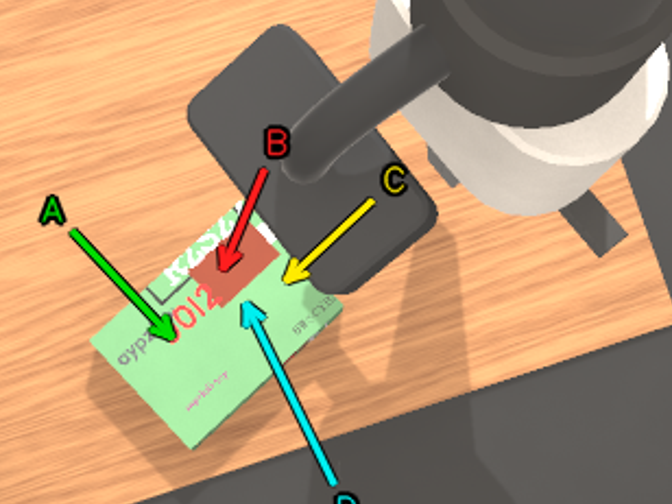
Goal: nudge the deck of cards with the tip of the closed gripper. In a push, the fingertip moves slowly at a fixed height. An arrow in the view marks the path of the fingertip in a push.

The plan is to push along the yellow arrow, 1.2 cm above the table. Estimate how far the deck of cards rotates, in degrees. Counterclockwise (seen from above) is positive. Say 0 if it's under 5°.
0
